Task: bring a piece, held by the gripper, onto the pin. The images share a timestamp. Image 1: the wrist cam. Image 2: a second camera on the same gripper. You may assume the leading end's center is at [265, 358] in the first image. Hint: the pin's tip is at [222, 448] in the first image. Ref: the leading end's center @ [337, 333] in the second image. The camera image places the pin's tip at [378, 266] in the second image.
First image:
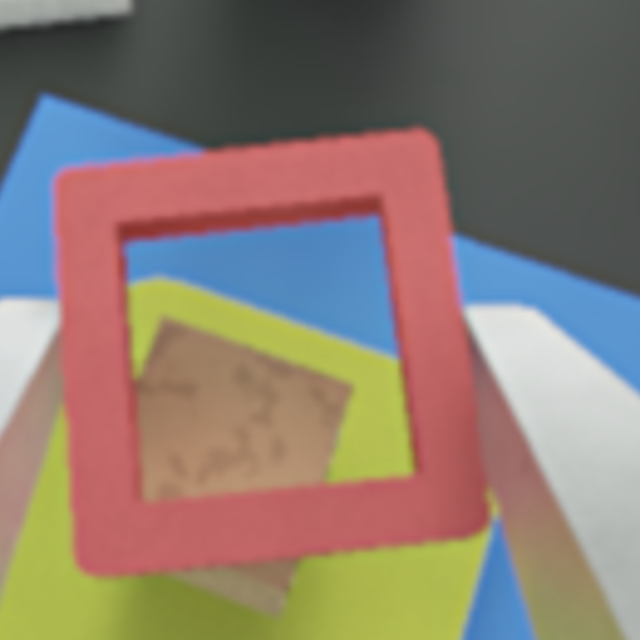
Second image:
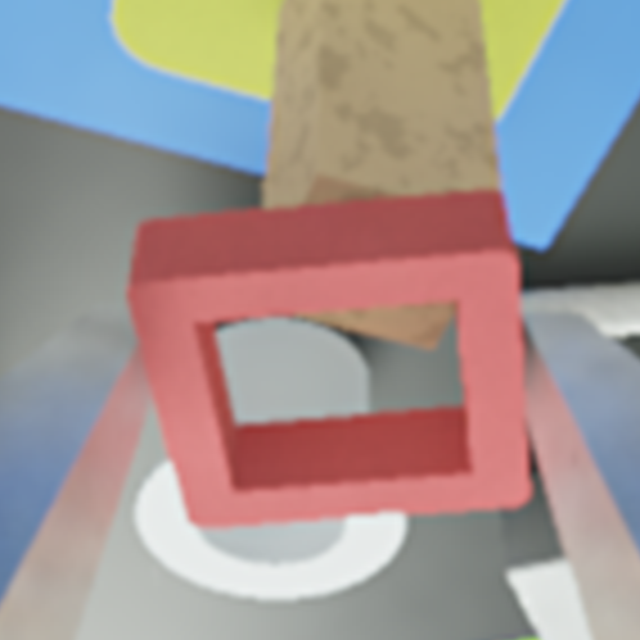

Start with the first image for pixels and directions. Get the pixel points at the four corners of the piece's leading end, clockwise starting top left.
[65, 193], [427, 155], [484, 538], [87, 581]

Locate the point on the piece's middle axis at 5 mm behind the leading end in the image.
[264, 349]

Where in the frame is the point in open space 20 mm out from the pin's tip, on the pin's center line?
[215, 408]

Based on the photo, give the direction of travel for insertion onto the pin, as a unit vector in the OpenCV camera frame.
[0.01, 0.41, 0.91]

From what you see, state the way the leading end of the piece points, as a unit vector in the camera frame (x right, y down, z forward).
[0.03, 0.37, 0.93]

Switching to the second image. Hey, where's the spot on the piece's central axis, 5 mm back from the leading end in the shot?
[338, 373]

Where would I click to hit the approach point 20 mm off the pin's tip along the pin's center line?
[381, 447]

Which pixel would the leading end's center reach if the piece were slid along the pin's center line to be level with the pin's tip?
[338, 319]

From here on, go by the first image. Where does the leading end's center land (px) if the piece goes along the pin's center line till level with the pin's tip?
[265, 362]

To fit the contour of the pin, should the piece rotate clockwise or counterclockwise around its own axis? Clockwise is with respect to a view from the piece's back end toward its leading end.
clockwise

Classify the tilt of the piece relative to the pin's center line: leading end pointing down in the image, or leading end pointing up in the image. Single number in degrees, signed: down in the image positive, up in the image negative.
-3

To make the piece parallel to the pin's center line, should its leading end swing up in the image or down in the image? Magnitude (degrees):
3 degrees down

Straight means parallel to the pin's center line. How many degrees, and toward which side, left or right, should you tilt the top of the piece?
2 degrees, right

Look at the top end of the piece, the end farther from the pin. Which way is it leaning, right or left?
Left

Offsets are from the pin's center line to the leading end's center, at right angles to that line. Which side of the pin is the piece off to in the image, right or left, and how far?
Right, 3.8 mm

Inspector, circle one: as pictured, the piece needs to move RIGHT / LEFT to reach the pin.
Left

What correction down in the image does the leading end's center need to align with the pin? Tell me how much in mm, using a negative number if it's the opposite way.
7.4

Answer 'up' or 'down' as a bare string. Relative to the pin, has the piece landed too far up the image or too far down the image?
up

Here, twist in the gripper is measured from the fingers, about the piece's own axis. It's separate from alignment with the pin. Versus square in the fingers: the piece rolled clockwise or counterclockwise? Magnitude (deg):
7 degrees counterclockwise
